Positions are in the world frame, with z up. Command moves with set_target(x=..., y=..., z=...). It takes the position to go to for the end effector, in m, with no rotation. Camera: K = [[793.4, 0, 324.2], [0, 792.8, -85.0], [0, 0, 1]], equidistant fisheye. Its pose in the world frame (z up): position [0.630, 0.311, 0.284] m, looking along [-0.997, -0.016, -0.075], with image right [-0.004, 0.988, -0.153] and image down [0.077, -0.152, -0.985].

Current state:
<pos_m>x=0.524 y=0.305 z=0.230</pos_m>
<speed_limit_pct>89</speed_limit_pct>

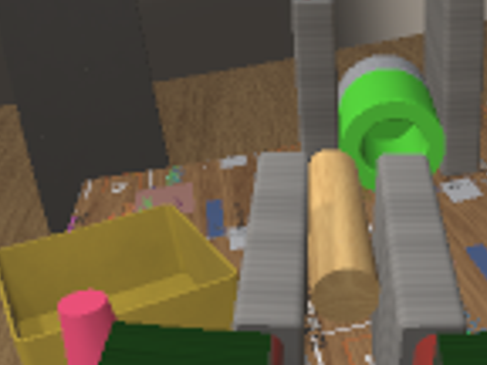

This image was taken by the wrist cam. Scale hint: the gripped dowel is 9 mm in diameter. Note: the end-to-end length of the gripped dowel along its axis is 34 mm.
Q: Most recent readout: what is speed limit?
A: 89%

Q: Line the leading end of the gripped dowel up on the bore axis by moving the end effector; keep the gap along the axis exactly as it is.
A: set_target(x=0.524, y=0.316, z=0.228)
